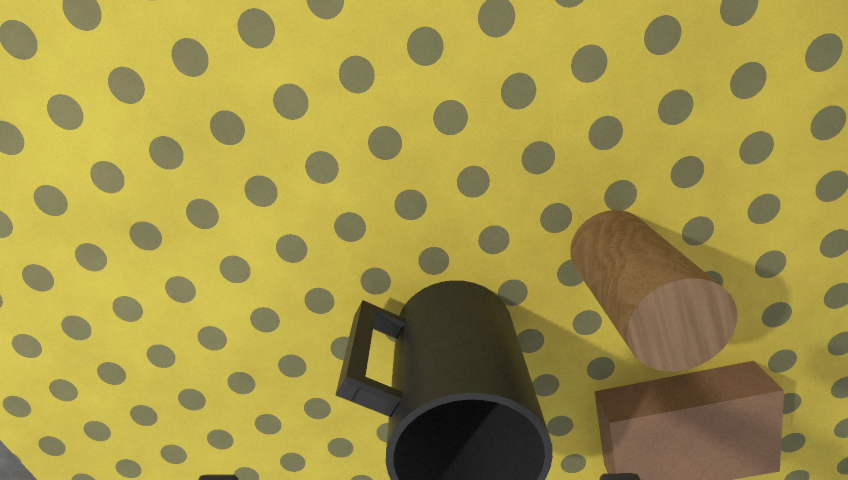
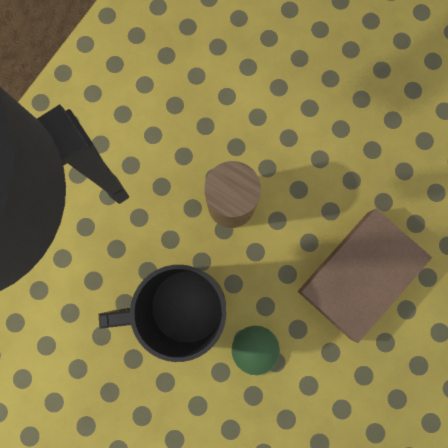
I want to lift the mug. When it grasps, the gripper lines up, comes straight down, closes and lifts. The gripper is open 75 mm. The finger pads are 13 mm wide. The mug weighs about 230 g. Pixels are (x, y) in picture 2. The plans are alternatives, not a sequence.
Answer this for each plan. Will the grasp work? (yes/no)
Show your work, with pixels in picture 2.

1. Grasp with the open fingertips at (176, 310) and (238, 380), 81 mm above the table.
Way in: clear.
The fingers overlap it by 22 mm from their tips.
Width at the pads: 4 mm
Once gripped, the pads press on it head-on.
Weight: about 230 g
Center of mass: (176, 309), 39 mm horizontally from the middle of where it's gripped
The pads can hold that.
Answer: yes

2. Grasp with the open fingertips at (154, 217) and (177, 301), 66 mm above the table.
Way in: clear.
The fingers overlap it by 37 mm from their tips.
Width at the pads: 4 mm
Once gripped, the pads press on it about 5° from head-on.
Weight: about 230 g
Center of mass: (176, 309), 34 mm horizontally from the middle of where it's gripped
The pads can hold that.
Answer: yes

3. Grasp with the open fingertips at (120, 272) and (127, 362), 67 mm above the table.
Way in: clear.
The fingers overlap it by 24 mm from their tips.
Width at the pads: 11 mm
Once gripped, the pads press on it head-on.
Weight: about 230 g
Center of mass: (176, 309), 43 mm horizontally from the middle of where it's gripped
The pads can hold that.
Answer: yes

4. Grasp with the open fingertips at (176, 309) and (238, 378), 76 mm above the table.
Way in: clear.
The fingers overlap it by 27 mm from their tips.
Width at the pads: 4 mm
Once gripped, the pads press on it head-on.
Weight: about 230 g
Center of mass: (176, 309), 39 mm horizontally from the middle of where it's gripped
The pads can hold that.
Answer: yes

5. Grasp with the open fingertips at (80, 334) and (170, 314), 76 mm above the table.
Way in: clear.
The fingers overlap it by 26 mm from their tips.
Width at the pads: 32 mm
Once gripped, the pads press on it head-on.
Weight: about 230 g
Center of mass: (176, 309), 38 mm horizontally from the middle of where it's gripped
The pads can hold that.
Answer: yes

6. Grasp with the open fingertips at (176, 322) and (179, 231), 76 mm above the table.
Way in: clear.
The fingers overlap it by 27 mm from their tips.
Width at the pads: 5 mm
Once gripped, the pads press on it about 10° from head-on.
Weight: about 230 g
Center of mass: (176, 309), 36 mm horizontally from the middle of where it's gripped
The pads can hold that.
Answer: yes
